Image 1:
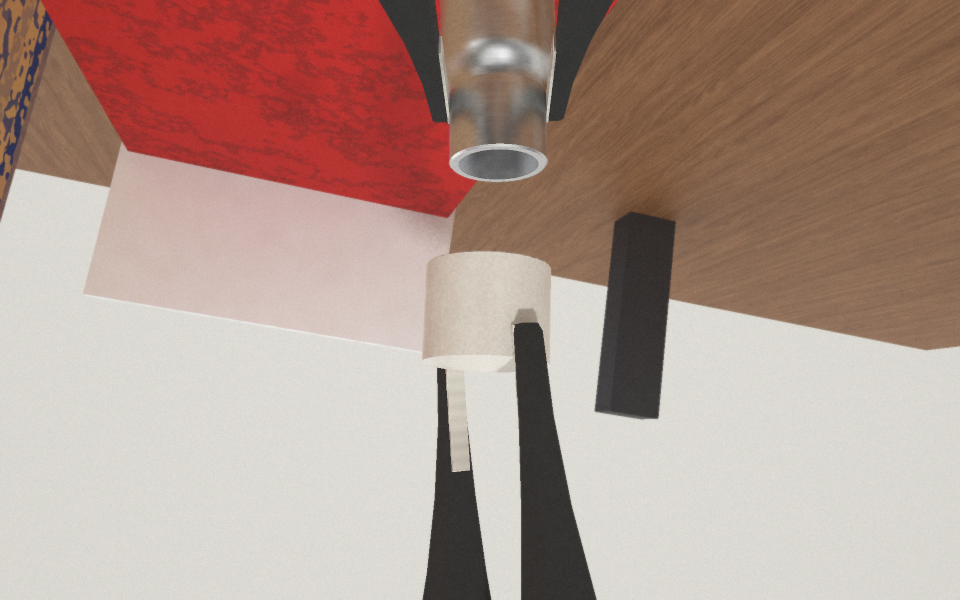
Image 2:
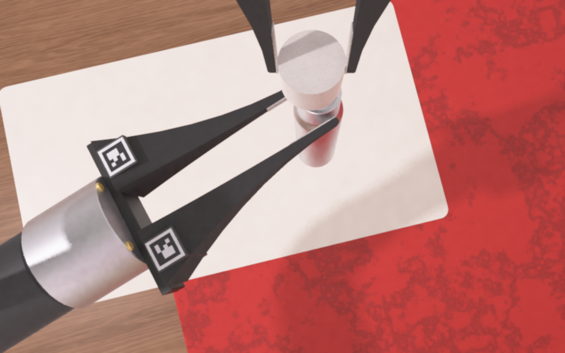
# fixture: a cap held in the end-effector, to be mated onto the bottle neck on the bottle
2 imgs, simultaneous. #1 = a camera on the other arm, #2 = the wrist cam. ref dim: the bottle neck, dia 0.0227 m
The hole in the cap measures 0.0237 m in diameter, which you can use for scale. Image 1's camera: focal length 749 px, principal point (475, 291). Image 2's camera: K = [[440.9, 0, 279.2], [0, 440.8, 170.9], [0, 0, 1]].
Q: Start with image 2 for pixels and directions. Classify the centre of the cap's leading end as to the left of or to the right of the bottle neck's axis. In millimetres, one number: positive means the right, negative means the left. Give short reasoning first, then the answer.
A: Leading end at (311, 81), bottle neck at (319, 92)
Gap along the axis ≈ 25.9 mm
Pushed straight on, it lands at (310, 102)
Its miss has a component of 7.9 px to the left
Scale that way ≈ 2.01 px/mm
Offset = 7.9 / 2.01 = 3.9 mm
Answer: -3.9

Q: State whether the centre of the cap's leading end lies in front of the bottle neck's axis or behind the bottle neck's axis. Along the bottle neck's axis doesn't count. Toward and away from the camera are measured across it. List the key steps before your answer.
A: Image 2: leading end at (311, 81), bottle neck at (319, 92)
Image 1: leading end at (488, 267), bottle neck at (498, 165)
Let g be the gap along the axis, d the offset away from image 2's camera, and s the offset to the right in image 2
s ≈ -3.9 mm
In image 2 it looks 4.7 mm out along the axis: 0.38 g + 0.93 d + 0.02 s = 4.7
In image 1 it looks 21.8 mm out along the axis: 0.93 g + 0.2 d + 0.31 s = 21.8
Solving: g = 25.9 mm, d = -5.5 mm
Answer: In front

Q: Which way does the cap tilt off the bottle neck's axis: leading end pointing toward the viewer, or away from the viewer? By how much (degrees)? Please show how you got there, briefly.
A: If it were straight, the cap would be seen about 23° from end-on
It's seen about 21° from end-on
Its rear end leans 23 - 21 = 2° toward the viewer, so its leading end points away from the viewer
Answer: Away, 2°
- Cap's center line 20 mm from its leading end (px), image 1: (485, 359)
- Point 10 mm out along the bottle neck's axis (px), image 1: (498, 206)
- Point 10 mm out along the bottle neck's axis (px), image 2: (319, 84)
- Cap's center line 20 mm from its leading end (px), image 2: (311, 62)
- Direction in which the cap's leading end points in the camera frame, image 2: [0.06, 0.17, 0.98]
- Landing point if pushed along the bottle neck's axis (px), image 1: (488, 154)
